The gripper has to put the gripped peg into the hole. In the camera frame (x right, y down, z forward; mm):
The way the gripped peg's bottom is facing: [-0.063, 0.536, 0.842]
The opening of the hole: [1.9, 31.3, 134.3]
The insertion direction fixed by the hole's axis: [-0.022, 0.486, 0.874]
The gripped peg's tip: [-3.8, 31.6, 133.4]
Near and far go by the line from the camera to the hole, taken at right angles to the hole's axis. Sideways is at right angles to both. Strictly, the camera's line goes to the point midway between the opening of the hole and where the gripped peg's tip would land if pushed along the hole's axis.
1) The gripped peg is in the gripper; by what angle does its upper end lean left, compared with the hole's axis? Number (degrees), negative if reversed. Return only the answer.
-2.2
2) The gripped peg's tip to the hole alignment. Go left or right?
Right
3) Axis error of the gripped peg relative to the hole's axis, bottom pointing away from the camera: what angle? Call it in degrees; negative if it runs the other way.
-3.5
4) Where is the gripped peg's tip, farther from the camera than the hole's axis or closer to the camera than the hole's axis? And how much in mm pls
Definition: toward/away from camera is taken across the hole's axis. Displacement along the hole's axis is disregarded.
1.0 mm closer
